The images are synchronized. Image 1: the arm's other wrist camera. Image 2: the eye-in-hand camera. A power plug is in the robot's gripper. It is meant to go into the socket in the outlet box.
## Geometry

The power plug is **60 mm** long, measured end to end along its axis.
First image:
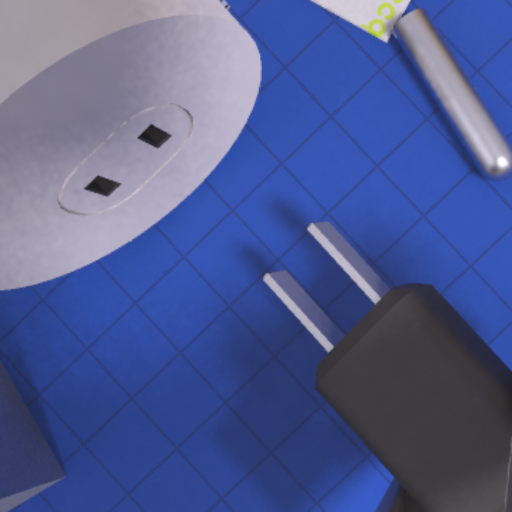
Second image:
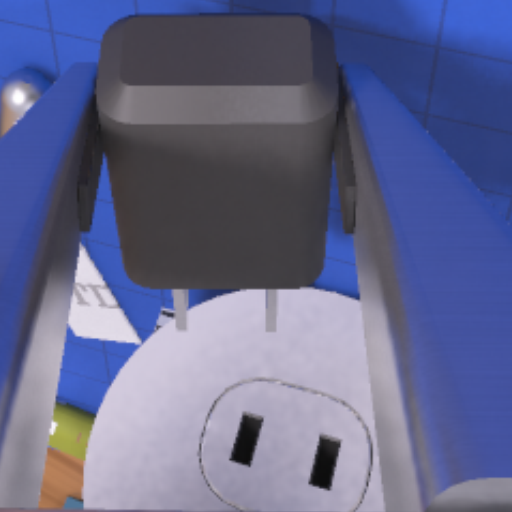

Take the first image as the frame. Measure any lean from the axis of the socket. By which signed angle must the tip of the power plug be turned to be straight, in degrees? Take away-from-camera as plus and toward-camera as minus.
-2°

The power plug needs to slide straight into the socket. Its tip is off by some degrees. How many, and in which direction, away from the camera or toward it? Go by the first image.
2 degrees, away from the camera.

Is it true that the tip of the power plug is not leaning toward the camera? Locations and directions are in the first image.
Yes

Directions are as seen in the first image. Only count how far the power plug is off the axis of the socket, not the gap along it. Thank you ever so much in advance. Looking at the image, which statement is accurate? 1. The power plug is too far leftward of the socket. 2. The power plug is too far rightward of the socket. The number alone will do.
2

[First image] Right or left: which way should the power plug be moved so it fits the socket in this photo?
left

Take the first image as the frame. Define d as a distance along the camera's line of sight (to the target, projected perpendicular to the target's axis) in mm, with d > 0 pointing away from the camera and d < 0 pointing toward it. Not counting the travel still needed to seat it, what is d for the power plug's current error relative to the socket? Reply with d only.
2

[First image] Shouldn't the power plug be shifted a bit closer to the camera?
Yes

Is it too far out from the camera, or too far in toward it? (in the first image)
Too far out from the camera, 2 mm.
